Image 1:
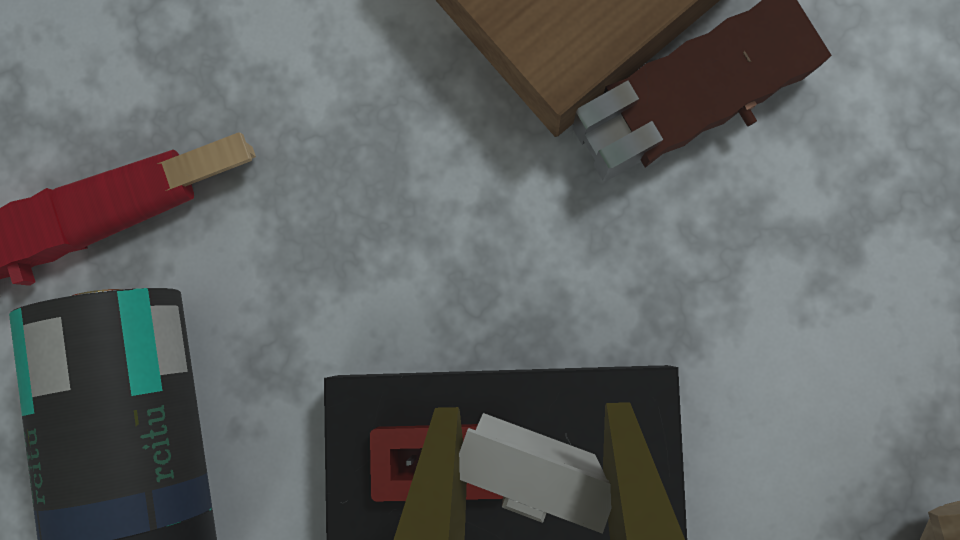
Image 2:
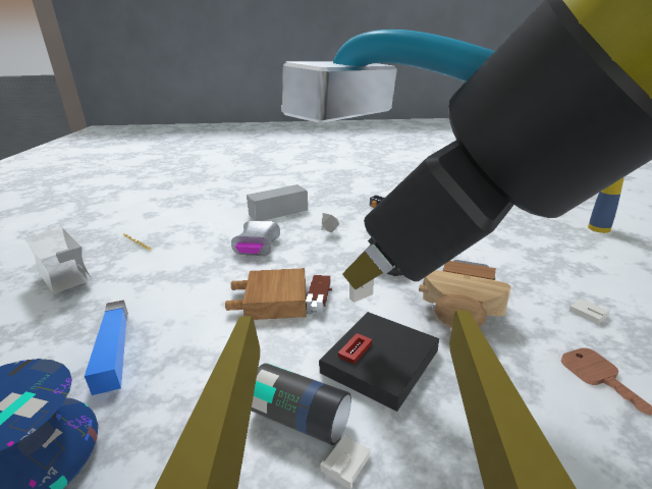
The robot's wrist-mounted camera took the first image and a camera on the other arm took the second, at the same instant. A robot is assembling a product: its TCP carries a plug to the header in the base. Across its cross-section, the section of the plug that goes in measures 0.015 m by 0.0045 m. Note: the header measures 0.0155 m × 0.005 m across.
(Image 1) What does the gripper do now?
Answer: Twist the plug 22 deg anticlockwise, as seen from its tail end. Move the plug 14.8 mm to the left and 5.6 mm toward the bottom of the picture. Then push it straight in.
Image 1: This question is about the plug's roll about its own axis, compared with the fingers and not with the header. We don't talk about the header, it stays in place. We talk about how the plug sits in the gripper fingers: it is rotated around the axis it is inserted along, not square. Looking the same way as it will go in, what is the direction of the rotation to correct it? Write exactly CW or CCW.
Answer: CCW
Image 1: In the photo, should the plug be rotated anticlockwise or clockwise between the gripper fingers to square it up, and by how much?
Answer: It should be rotated 22° anticlockwise between the fingers.
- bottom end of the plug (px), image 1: x=532, y=450
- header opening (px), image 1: x=438, y=463
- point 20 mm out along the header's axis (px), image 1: x=422, y=486
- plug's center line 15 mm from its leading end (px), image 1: x=533, y=472
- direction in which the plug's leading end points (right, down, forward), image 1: [0.06, 0.06, 1.00]
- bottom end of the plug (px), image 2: x=361, y=297
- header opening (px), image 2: x=355, y=345
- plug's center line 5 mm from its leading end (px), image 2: x=361, y=290
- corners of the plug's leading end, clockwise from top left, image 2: x=349, y=299, x=368, y=291, x=373, y=295, x=353, y=302
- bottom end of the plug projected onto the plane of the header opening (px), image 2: x=360, y=329
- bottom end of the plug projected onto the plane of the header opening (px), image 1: x=532, y=428
